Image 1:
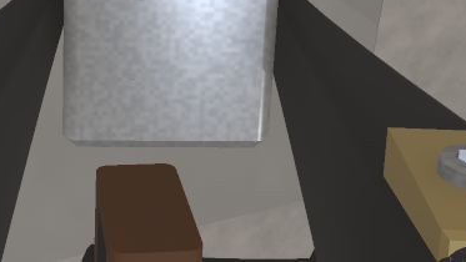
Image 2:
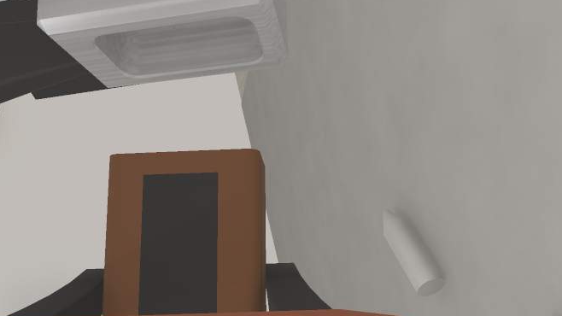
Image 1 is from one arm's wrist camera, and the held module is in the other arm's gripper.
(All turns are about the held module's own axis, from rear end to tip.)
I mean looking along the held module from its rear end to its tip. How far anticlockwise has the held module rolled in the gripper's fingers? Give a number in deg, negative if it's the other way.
8

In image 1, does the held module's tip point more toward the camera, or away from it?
toward
